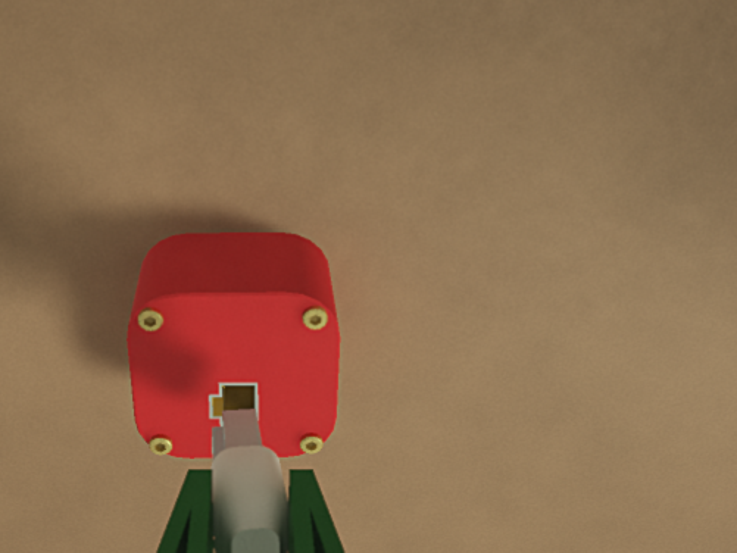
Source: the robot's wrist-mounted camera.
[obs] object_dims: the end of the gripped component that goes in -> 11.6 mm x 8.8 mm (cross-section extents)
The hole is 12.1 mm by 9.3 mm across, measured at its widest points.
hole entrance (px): (238, 406)
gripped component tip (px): (239, 436)
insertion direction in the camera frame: [0.00, -0.41, 0.91]
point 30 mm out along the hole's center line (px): (236, 529)
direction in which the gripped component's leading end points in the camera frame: [-0.09, -0.16, 0.98]
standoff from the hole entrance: 12.7 mm
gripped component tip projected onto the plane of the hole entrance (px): (240, 389)
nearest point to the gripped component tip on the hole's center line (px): (237, 453)
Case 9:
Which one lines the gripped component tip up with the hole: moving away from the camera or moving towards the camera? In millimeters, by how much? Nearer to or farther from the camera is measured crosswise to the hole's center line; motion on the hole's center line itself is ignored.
4.7 mm away
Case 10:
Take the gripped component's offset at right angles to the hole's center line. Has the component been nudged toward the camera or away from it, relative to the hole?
Toward it
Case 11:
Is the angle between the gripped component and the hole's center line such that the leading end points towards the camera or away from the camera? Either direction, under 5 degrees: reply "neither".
away
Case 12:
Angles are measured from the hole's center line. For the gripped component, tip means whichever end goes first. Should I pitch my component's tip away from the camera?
No.
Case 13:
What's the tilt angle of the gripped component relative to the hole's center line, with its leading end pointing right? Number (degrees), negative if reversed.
-5
